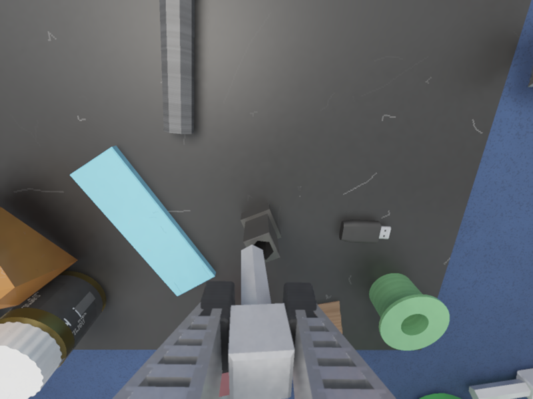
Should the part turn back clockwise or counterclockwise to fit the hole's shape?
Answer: counterclockwise
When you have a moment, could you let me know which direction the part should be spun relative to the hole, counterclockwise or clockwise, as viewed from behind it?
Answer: Counterclockwise
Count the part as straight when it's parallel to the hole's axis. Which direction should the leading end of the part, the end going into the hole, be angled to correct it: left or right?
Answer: right
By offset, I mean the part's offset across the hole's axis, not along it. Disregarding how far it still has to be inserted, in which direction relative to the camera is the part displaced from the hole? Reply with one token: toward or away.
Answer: toward
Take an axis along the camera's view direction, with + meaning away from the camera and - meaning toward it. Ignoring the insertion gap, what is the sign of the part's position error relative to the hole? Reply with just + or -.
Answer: -
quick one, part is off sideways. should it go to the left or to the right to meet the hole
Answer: to the right
